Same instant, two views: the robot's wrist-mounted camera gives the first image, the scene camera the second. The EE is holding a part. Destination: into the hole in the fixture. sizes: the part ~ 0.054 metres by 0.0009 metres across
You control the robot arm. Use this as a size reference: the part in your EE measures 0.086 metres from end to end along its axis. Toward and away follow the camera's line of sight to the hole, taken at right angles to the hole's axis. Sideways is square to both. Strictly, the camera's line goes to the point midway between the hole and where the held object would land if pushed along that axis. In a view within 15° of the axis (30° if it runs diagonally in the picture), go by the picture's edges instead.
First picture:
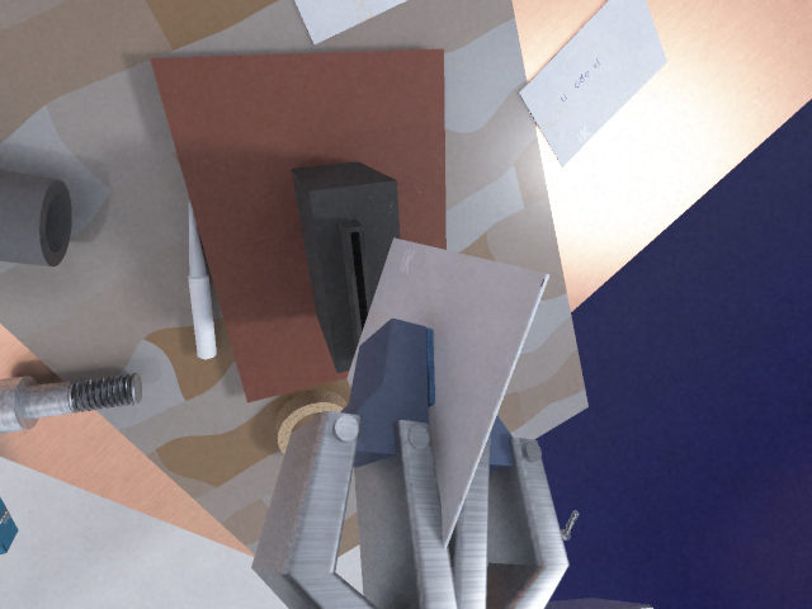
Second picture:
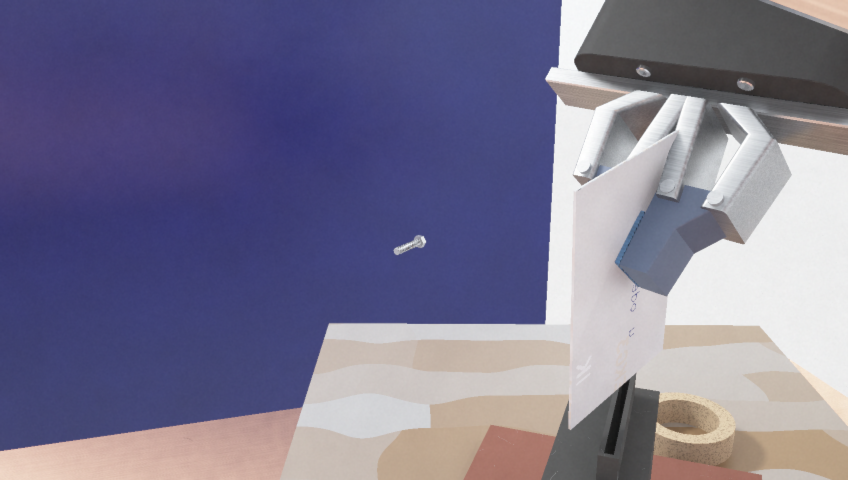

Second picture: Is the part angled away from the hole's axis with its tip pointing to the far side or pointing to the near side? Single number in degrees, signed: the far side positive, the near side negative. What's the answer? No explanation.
12
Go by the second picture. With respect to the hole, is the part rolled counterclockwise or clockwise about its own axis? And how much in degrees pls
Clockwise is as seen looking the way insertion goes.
clockwise, 27°
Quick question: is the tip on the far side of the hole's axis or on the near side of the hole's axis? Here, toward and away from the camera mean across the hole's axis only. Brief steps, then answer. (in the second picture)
The second picture: tip at (618, 387), hole at (619, 408)
The first picture: tip at (370, 309), hole at (362, 303)
Let g be the gap along the axis, d the offset away from the second picture's camera, and s the offset to the right in the second picture
s ≈ -0.9 mm
In the second picture it looks 7.1 mm out along the axis: 0.86 g + 0.51 d = 7.1
In the first picture it looks 3.3 mm out along the axis: 0.47 g + 0.84 d - 0.28 s = 3.3
Solving: g = 9.1 mm, d = -1.5 mm
Answer: near side
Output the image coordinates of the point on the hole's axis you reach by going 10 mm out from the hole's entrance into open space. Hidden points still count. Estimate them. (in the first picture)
(369, 315)
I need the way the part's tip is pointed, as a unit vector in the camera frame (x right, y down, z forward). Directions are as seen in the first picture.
[-0.32, -0.22, 0.92]
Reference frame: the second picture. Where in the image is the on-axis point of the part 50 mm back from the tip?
(625, 263)
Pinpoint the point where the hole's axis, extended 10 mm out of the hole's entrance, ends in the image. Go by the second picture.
(621, 383)
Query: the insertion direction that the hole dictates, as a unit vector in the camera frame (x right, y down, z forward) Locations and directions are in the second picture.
[0.00, 0.94, 0.33]
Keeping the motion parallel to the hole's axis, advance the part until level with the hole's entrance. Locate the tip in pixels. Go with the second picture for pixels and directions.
(616, 410)
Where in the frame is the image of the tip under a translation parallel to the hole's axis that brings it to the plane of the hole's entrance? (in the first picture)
(364, 299)
